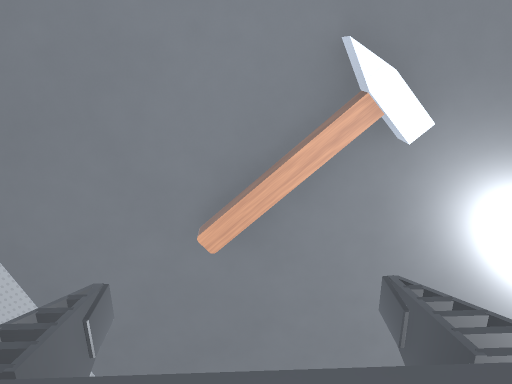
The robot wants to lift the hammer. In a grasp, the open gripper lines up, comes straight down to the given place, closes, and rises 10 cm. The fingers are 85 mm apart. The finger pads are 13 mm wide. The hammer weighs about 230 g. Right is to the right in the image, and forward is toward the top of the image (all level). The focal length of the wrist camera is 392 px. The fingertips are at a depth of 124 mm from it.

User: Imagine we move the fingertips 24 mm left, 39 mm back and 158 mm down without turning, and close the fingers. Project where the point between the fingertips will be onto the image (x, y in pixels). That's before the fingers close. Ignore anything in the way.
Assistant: (211, 215)

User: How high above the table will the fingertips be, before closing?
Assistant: 7 mm

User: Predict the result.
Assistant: It swings in the fingers, since they grip too far from its center of mass.
